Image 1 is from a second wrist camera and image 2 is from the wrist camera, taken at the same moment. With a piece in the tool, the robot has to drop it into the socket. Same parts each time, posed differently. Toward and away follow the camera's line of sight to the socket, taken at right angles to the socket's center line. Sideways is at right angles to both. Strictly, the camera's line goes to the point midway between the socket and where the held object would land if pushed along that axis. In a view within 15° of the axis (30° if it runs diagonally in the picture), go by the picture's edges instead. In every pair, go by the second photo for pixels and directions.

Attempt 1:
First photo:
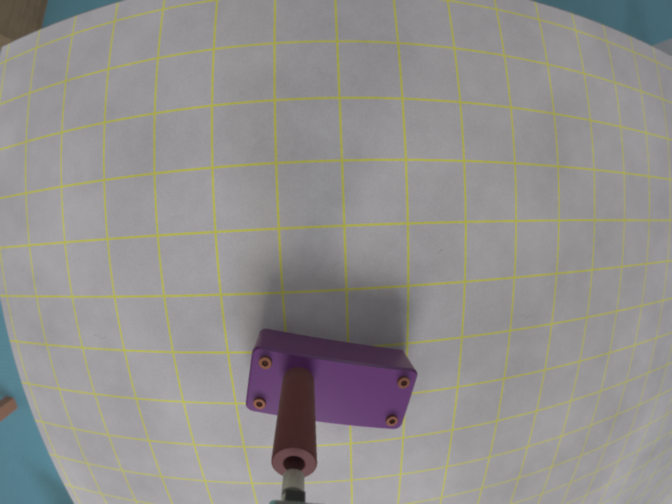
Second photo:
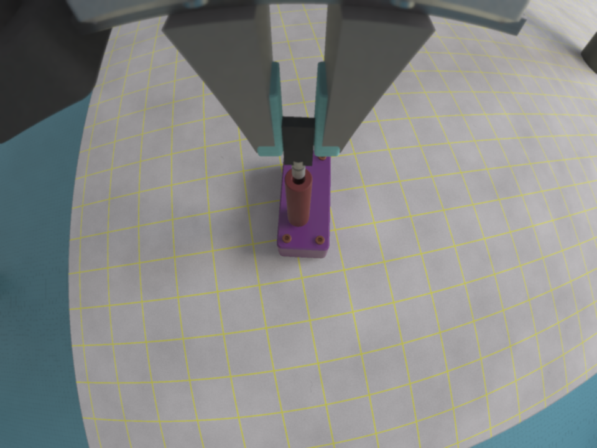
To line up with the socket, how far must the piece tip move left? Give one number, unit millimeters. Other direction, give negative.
0
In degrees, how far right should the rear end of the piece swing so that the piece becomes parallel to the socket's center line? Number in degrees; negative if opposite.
0
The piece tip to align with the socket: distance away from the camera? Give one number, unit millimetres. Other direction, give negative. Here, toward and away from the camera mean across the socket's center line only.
0
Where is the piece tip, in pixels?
(298, 173)
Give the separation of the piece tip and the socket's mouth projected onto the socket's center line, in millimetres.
5 mm

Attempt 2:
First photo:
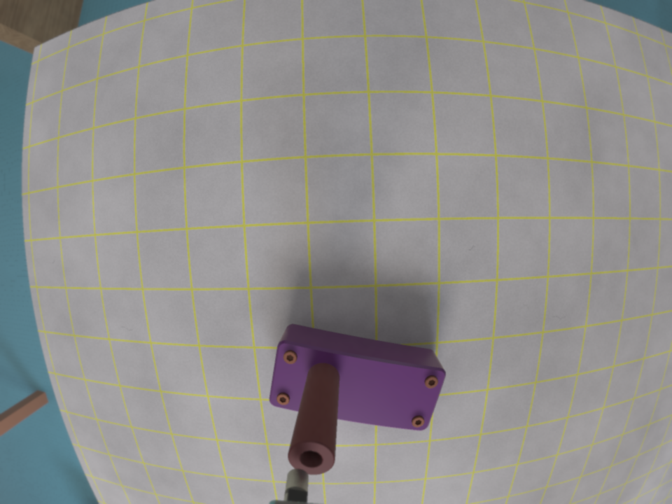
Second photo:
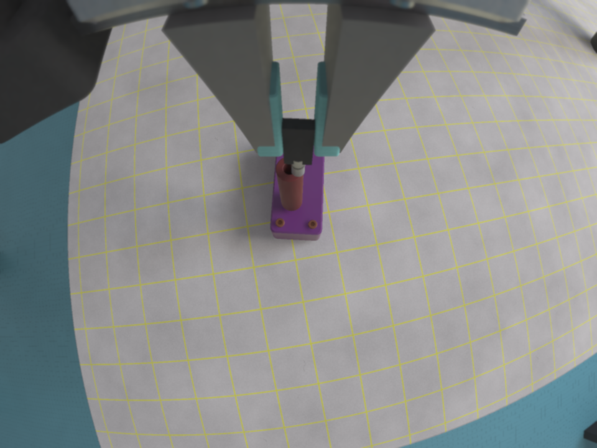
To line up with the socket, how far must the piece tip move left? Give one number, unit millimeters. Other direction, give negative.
3
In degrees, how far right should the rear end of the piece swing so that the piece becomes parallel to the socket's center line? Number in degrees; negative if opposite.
0
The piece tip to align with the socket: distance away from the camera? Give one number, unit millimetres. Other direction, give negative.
3
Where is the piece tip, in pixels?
(298, 171)
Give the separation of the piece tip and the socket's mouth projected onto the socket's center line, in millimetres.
3 mm

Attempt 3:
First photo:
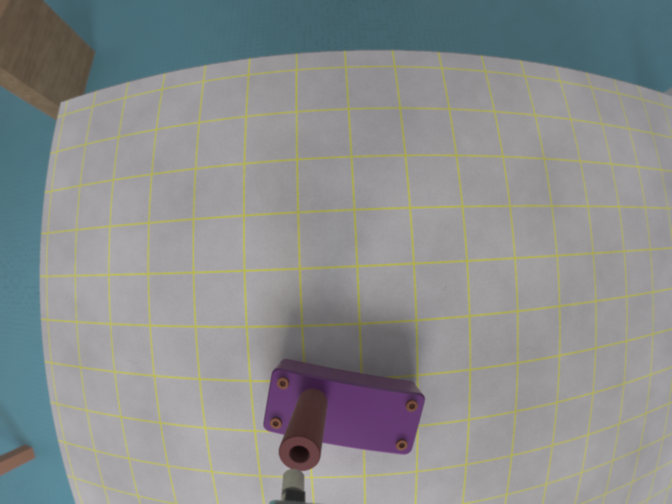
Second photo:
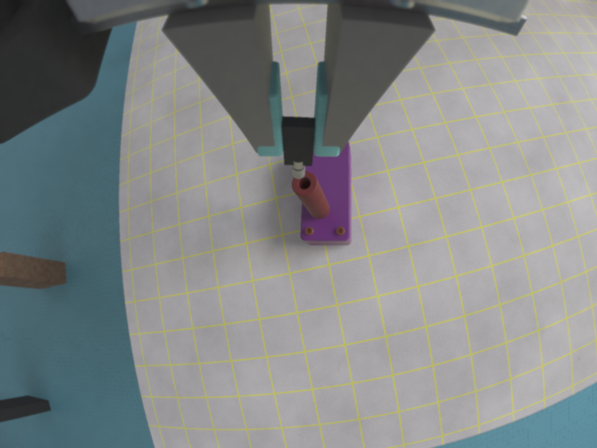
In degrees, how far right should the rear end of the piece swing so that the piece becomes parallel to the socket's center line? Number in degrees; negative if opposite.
-14
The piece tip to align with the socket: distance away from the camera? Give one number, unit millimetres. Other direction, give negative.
0
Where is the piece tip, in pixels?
(298, 173)
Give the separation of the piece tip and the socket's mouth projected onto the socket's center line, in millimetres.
12 mm

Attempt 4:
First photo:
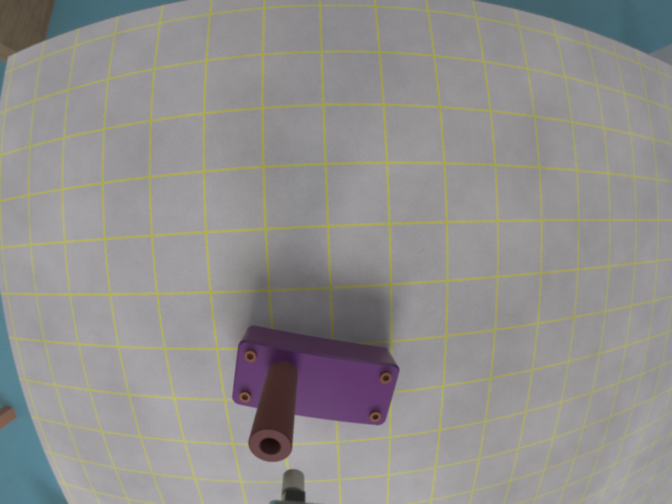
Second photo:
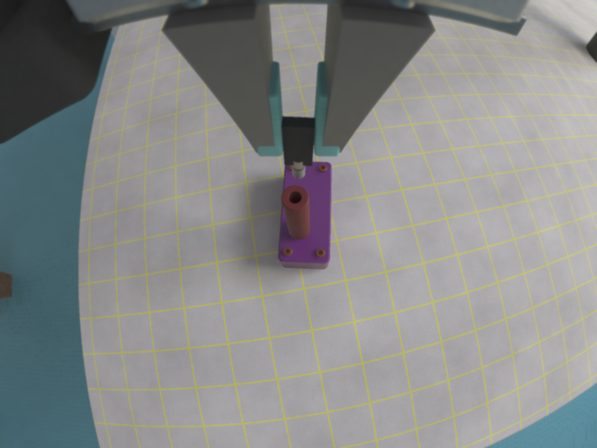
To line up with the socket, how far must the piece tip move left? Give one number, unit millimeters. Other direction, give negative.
3
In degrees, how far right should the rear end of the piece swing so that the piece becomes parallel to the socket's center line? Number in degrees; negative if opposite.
-2
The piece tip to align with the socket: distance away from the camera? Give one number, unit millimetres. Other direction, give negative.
-7
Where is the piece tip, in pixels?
(298, 173)
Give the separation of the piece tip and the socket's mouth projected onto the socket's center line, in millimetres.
9 mm

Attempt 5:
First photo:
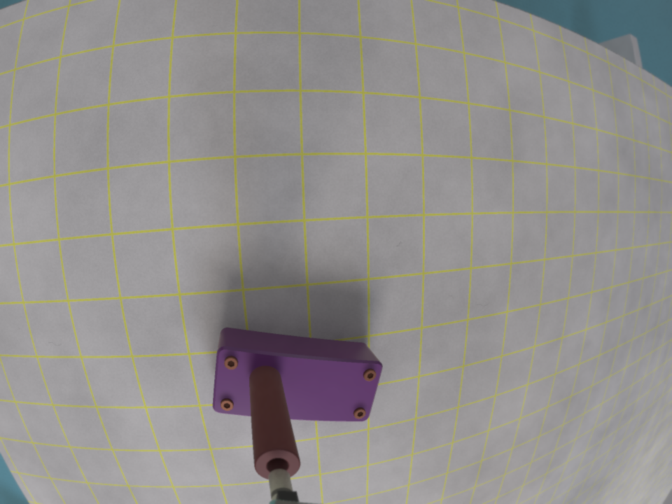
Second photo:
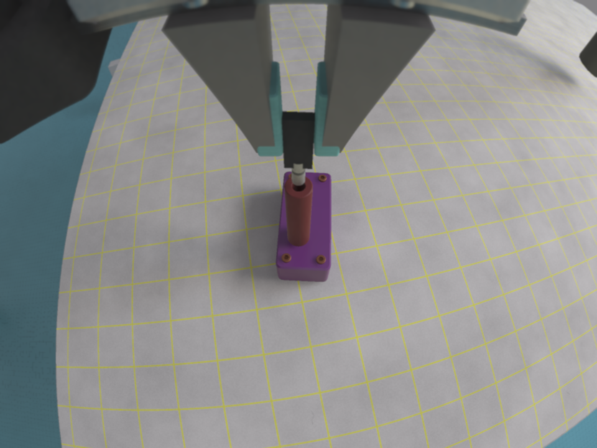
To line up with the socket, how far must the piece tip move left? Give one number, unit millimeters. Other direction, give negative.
0
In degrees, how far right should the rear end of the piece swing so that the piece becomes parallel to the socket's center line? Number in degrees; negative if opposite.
0
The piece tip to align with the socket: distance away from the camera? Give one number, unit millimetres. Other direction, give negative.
0
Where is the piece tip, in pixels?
(298, 180)
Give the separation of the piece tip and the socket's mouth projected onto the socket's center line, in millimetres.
4 mm

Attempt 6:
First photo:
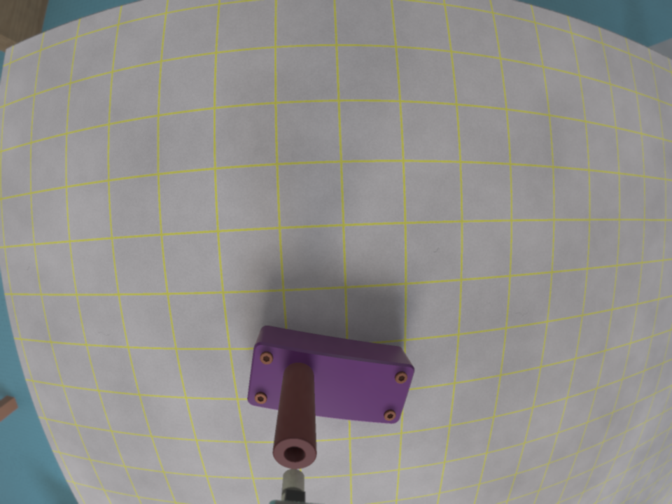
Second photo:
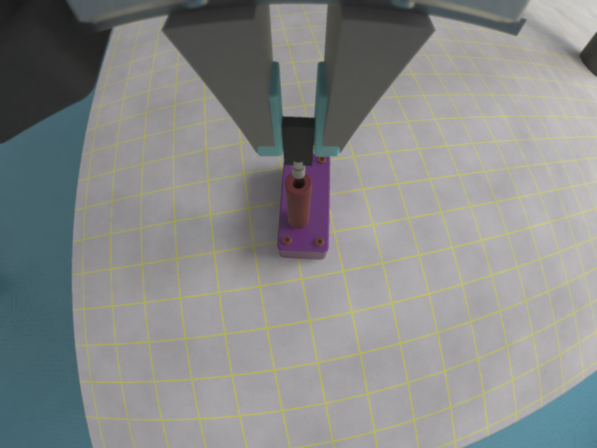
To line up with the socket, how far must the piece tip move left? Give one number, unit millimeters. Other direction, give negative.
0
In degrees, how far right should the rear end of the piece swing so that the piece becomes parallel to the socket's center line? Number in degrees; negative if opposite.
0
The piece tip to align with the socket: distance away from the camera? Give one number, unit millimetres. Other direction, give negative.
0
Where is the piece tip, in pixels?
(298, 173)
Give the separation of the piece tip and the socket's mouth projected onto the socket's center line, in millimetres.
9 mm
